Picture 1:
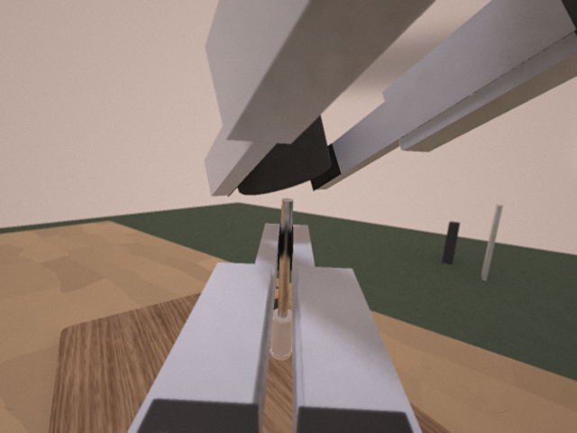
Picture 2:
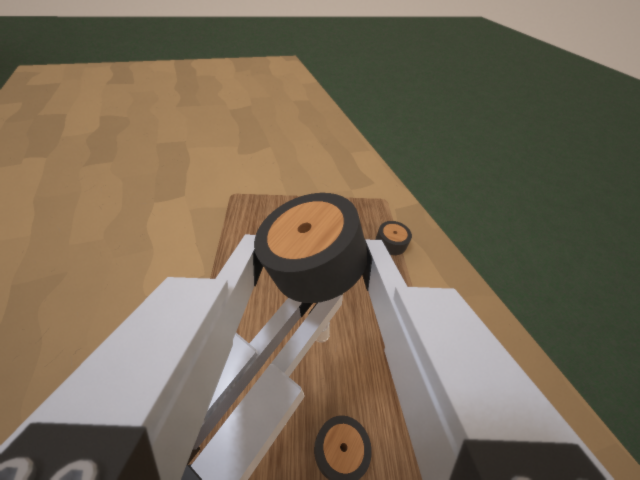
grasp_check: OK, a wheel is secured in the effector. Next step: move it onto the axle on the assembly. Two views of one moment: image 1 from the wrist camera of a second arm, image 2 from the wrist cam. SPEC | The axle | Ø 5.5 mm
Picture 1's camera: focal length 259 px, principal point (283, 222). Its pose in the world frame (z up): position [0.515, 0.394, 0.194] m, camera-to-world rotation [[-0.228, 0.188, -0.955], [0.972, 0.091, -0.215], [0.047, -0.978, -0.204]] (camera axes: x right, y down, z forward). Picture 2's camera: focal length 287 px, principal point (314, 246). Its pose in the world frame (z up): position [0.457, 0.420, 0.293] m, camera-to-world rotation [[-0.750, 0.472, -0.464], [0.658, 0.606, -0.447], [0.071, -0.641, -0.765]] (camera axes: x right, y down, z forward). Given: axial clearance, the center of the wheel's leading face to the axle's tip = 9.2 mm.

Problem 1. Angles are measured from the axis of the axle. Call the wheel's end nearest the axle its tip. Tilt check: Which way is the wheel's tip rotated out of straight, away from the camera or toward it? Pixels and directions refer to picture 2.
The tip is rotated 11° toward the camera.

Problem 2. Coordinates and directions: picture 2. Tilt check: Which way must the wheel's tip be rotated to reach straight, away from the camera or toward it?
The tip must be rotated 11° away from the camera.

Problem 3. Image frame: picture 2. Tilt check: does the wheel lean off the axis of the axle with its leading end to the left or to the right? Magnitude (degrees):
15° right

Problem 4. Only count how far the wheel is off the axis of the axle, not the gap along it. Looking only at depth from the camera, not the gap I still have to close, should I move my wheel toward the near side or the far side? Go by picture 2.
Toward the near side.

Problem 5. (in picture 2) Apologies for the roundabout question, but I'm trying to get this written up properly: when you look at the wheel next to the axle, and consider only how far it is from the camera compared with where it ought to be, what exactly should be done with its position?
Move it closer to the camera
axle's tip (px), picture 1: (287, 199)
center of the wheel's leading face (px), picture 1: (284, 177)
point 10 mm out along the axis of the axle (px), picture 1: (288, 178)
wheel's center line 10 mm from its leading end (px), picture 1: (278, 156)
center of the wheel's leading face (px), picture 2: (319, 261)
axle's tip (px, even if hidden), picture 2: (318, 279)
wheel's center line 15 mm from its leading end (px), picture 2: (309, 239)
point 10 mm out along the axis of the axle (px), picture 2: (317, 269)
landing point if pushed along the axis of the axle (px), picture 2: (320, 271)
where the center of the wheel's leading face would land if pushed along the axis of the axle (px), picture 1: (283, 197)
